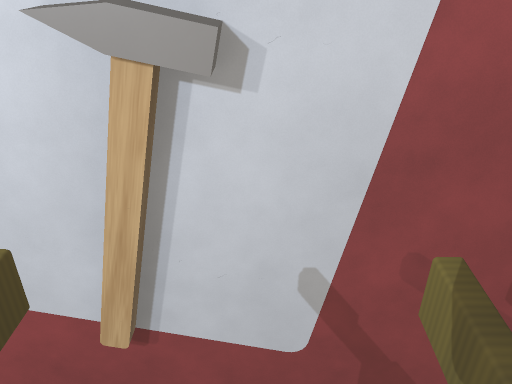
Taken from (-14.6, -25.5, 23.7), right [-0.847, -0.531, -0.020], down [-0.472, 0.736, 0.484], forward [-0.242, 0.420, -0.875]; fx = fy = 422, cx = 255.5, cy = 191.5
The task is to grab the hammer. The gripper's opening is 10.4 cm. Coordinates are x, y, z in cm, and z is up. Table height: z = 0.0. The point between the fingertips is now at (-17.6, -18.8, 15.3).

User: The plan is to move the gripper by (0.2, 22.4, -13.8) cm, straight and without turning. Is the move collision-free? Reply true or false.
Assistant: true

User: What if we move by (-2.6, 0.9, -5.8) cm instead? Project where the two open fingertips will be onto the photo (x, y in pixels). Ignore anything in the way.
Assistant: (151, 225) and (410, 230)
